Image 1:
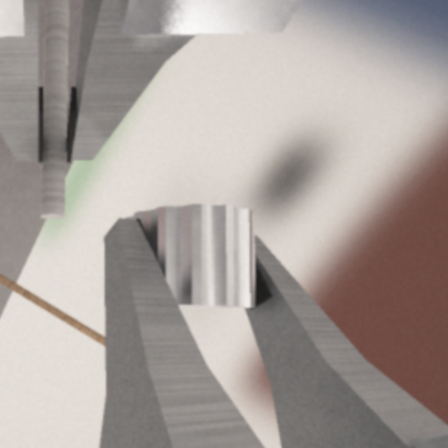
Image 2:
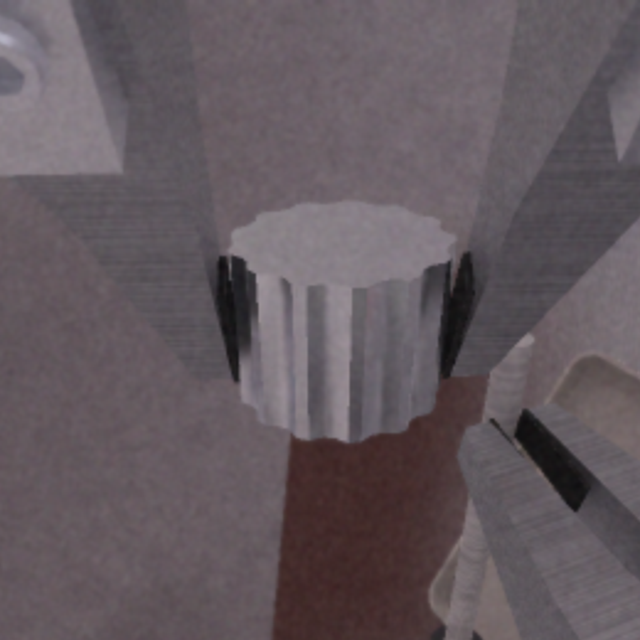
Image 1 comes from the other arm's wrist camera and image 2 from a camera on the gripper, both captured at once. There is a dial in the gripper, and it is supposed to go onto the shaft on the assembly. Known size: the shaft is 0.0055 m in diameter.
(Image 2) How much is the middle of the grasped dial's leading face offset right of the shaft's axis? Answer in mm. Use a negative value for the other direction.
-23.9
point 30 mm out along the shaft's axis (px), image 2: [559, 107]
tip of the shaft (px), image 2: [515, 338]
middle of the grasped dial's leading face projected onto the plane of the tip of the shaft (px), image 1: [186, 217]
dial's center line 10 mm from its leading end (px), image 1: [186, 263]

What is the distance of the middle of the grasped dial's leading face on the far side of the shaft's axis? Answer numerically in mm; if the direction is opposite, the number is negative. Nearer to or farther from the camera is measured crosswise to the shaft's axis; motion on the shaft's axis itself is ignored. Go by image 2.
-17.6

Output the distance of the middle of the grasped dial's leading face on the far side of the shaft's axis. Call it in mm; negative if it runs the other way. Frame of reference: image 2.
-17.6
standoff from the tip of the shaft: 0.2 mm
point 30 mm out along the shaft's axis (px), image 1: [49, 349]

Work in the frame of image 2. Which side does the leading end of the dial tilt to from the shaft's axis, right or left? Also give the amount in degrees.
0 degrees
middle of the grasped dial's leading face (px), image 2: [339, 385]
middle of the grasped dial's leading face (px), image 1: [186, 218]

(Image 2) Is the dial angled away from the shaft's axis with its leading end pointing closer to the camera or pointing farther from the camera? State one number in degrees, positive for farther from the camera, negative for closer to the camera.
0
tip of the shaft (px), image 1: [52, 216]
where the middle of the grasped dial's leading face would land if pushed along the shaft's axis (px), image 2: [339, 386]
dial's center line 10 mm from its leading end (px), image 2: [340, 316]

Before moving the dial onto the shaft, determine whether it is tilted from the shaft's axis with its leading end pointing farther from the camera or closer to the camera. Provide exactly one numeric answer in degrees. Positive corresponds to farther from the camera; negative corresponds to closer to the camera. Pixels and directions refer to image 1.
0
